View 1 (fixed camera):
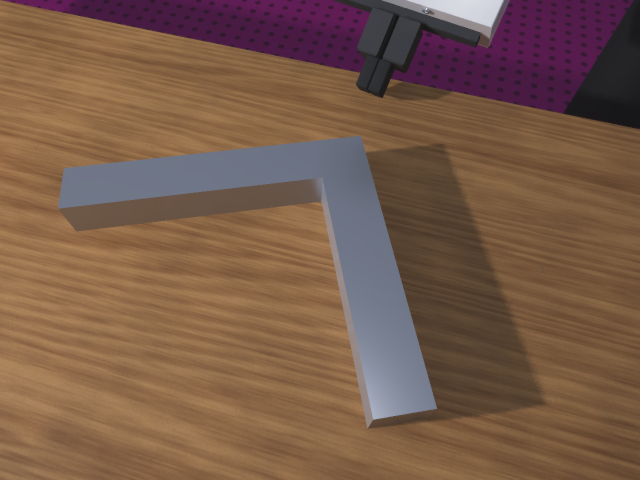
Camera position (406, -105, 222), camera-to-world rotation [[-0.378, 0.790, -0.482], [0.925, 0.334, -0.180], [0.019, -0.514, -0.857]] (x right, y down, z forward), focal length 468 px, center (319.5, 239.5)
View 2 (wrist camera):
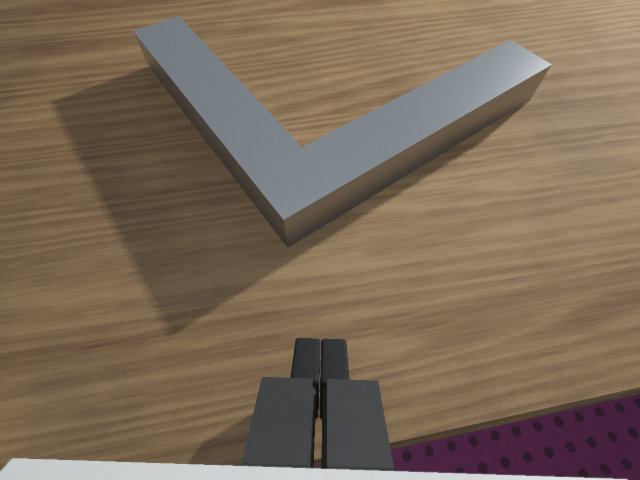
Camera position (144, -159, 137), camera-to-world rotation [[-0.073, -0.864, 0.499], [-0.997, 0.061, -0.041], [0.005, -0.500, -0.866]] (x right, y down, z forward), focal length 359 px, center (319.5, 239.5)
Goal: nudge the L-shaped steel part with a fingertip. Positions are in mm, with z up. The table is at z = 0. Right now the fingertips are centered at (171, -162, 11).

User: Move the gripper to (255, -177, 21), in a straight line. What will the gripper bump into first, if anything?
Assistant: The L-shaped steel part

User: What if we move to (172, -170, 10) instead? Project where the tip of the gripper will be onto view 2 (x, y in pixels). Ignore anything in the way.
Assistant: (342, 350)

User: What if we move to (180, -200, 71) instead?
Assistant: (496, 236)

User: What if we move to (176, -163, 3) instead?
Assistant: (322, 345)
